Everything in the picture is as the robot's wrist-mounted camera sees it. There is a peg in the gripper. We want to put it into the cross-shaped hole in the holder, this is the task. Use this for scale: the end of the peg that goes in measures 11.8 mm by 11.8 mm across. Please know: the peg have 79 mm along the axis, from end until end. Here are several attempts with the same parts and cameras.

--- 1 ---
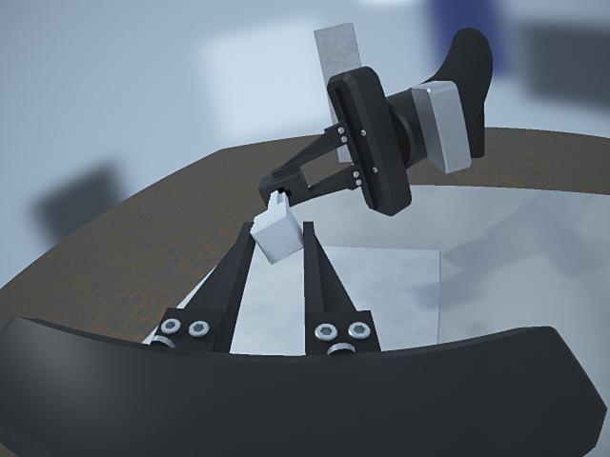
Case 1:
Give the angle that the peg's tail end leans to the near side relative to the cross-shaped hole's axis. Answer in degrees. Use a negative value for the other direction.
11
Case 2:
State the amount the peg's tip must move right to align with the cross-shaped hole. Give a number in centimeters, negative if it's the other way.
0.3
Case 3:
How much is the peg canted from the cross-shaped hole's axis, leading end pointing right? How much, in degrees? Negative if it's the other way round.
-2
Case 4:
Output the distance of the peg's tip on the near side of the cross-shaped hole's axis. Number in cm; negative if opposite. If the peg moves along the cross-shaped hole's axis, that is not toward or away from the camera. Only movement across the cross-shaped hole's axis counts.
0.5
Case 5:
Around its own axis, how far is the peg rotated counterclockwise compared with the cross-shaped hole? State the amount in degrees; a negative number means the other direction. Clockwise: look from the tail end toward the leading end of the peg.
7
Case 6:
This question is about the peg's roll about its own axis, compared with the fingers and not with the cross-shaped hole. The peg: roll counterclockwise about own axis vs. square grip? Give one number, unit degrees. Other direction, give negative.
28
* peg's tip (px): [278, 199]

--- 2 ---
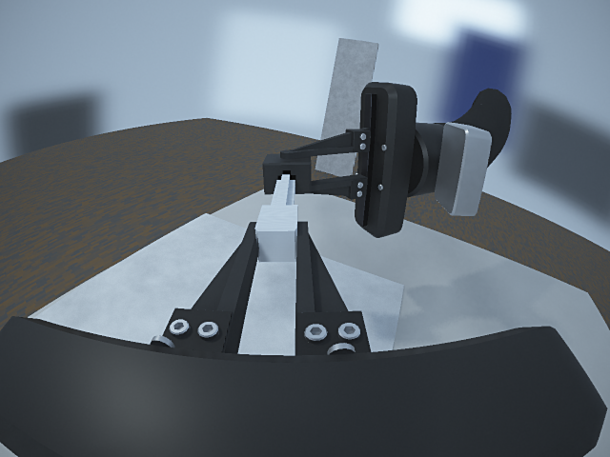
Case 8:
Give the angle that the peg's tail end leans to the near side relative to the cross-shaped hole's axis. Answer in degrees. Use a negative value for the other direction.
0
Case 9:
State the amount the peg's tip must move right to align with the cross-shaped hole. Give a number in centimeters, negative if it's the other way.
0.0
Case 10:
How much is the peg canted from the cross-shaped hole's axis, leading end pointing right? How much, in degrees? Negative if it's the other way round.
0
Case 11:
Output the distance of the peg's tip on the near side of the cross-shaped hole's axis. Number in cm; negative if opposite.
0.0
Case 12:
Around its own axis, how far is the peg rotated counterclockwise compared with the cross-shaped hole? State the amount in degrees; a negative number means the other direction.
0
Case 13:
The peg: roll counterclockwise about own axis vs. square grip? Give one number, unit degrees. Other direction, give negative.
0
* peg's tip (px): [286, 183]

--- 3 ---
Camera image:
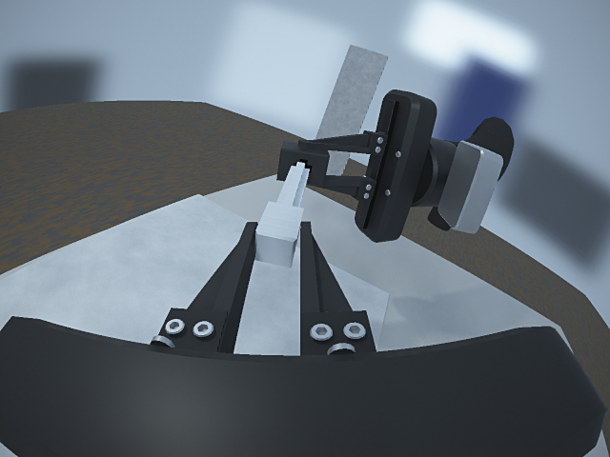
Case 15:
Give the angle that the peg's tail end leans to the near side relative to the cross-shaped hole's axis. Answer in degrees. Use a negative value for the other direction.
-8
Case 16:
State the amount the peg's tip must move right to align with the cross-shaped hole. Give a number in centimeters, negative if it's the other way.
0.2
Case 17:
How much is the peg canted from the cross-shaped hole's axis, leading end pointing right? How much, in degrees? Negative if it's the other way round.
8
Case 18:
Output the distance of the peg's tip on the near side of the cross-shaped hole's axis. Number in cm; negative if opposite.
0.1
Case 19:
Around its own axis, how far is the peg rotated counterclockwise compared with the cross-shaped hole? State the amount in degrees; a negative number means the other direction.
-1
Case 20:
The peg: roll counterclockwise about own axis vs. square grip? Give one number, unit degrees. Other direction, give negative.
-10
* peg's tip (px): [300, 170]

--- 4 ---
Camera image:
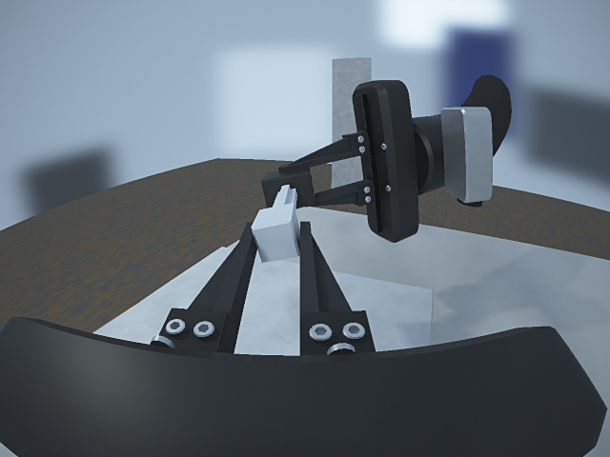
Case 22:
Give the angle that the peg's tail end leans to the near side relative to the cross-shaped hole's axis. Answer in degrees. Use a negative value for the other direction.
1
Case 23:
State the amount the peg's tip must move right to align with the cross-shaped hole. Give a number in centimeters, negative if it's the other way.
0.0
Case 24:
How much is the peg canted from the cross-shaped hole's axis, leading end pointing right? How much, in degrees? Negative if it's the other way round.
0
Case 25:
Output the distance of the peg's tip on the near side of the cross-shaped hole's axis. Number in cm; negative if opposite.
0.0
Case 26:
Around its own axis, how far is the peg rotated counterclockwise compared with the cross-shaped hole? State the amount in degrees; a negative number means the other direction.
2
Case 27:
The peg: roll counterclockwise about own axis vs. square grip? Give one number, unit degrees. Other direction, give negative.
12
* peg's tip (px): [287, 193]

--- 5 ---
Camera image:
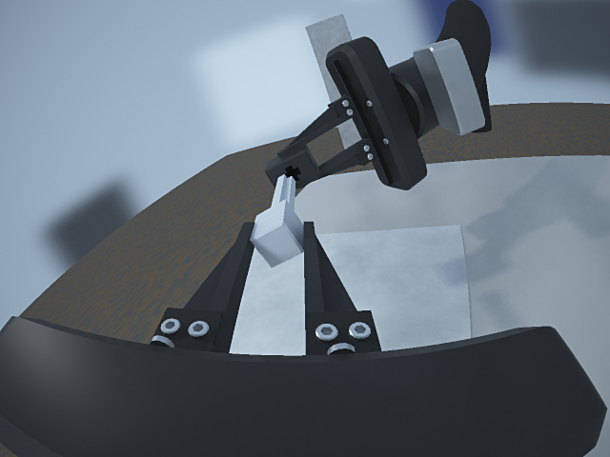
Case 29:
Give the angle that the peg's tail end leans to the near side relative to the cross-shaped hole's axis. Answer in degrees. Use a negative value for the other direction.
0
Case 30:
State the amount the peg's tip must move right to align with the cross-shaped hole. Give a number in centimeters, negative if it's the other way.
0.3
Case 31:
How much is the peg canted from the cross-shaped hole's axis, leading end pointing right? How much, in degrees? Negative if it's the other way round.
0
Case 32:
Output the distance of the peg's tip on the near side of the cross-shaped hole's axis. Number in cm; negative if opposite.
-0.2
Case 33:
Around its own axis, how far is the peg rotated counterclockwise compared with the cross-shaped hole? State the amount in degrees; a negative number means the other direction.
3
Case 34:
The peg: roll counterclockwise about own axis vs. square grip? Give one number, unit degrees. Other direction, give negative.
30
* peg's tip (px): [286, 183]

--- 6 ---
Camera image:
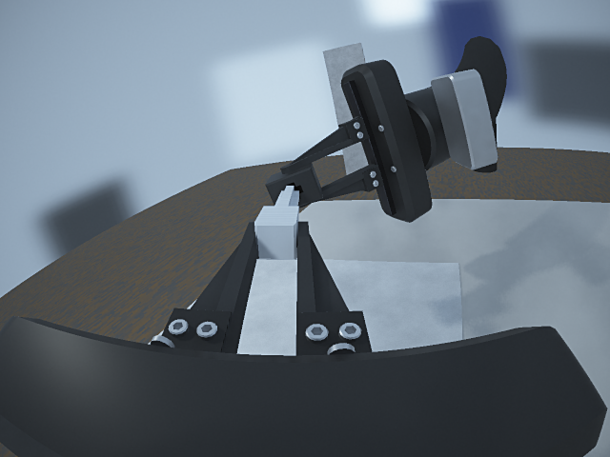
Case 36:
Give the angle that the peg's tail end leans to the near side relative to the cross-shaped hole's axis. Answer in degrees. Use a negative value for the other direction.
2
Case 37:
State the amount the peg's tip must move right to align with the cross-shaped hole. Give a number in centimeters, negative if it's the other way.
0.2
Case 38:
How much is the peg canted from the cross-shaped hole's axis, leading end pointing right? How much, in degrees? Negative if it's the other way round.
1
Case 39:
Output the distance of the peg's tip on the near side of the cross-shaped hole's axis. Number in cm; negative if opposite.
-0.2
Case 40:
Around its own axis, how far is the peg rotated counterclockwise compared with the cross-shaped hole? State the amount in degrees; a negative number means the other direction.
-21
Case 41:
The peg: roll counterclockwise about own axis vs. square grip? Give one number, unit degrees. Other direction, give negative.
0
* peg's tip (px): [290, 194]

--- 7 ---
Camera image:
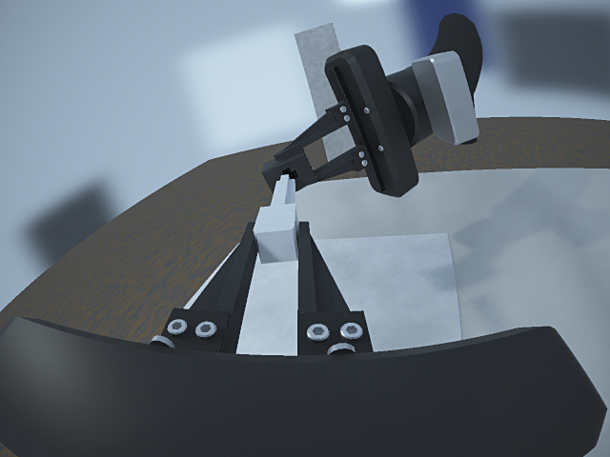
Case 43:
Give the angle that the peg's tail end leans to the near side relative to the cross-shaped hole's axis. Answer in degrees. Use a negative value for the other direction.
-1
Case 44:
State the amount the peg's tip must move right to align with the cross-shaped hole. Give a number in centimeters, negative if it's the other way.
0.2
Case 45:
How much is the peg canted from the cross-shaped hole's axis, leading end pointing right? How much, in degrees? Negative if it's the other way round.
3
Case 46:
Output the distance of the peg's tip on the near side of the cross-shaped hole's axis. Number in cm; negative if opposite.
0.0
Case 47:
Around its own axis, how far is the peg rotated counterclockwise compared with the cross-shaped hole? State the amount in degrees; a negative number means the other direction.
-18
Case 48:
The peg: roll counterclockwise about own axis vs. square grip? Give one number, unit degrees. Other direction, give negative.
6
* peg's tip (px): [286, 183]

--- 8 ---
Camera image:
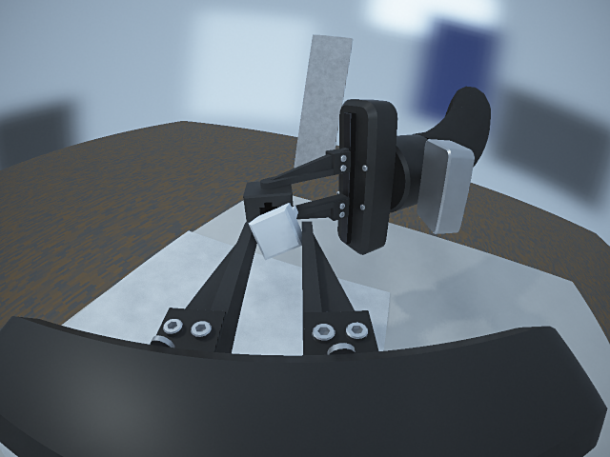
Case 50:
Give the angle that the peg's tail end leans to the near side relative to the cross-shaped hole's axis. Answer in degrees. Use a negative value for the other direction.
19
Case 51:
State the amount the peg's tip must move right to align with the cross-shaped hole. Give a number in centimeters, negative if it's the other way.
-1.4
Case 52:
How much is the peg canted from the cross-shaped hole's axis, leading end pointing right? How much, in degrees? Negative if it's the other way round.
6
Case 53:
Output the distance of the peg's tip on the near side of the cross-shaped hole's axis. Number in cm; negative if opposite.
-0.1
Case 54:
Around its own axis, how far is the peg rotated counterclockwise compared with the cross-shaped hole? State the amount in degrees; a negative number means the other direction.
20
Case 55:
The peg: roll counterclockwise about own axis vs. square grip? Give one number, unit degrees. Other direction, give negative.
22
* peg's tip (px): [288, 212]
